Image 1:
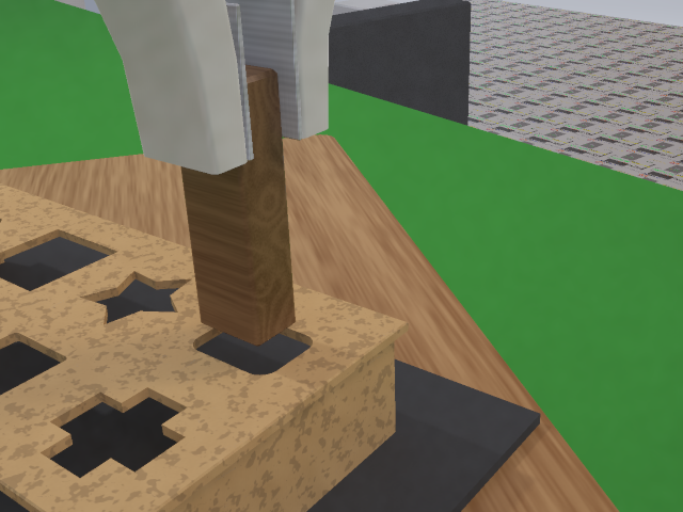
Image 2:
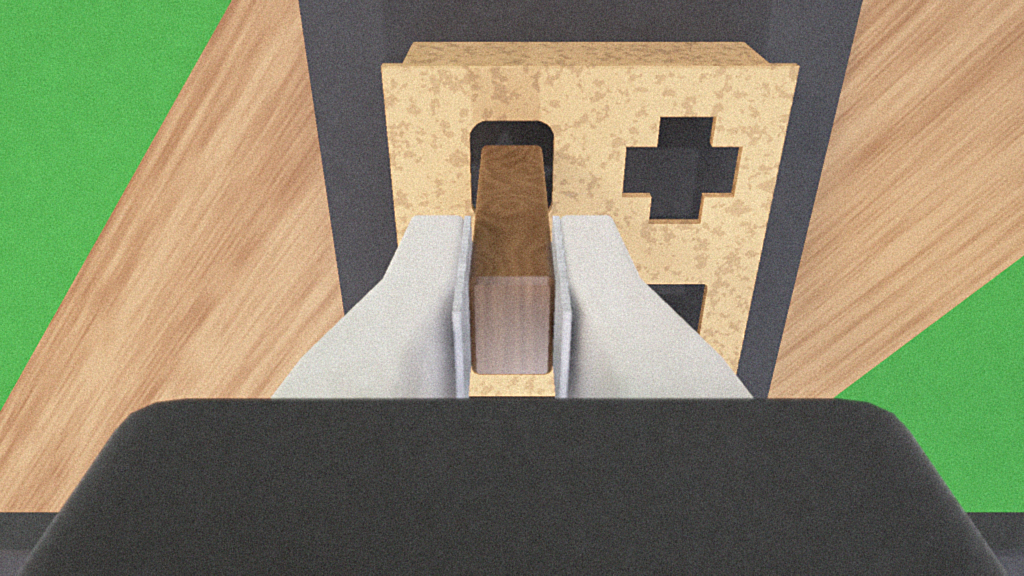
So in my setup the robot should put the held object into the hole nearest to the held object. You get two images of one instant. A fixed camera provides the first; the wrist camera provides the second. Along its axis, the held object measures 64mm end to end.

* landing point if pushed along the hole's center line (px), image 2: [511, 175]
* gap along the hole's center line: 5.1 mm
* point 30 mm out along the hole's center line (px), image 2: [511, 225]
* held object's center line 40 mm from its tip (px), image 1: [233, 174]
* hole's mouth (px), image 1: [252, 342]
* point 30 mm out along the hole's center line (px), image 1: [241, 234]
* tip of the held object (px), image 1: [248, 324]
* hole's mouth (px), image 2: [511, 172]

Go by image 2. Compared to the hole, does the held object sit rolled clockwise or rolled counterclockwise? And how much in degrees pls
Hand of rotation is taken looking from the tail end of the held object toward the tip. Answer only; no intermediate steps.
0 degrees
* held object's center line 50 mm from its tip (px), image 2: [511, 288]
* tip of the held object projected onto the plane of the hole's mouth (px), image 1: [250, 341]
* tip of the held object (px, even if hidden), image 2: [511, 183]
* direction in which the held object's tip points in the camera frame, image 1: [0.04, 0.90, 0.44]
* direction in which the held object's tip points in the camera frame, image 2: [0.00, -0.52, 0.85]

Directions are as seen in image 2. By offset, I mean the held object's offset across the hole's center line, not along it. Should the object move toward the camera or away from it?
toward

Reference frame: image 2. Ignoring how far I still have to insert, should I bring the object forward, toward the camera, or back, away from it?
I should bring it forward.
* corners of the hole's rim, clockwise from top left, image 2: [468, 120], [555, 120], [551, 220], [471, 220]
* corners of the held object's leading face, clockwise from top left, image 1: [204, 324], [239, 304], [292, 324], [258, 346]

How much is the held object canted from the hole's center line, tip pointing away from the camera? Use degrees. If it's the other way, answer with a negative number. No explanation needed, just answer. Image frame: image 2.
0

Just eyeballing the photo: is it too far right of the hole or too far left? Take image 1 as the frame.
It's too far left.

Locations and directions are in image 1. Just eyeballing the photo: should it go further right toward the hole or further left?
It should go further right.

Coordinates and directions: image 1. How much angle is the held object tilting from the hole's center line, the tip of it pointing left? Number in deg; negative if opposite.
0

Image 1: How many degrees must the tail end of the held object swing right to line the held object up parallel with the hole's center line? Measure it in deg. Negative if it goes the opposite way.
0
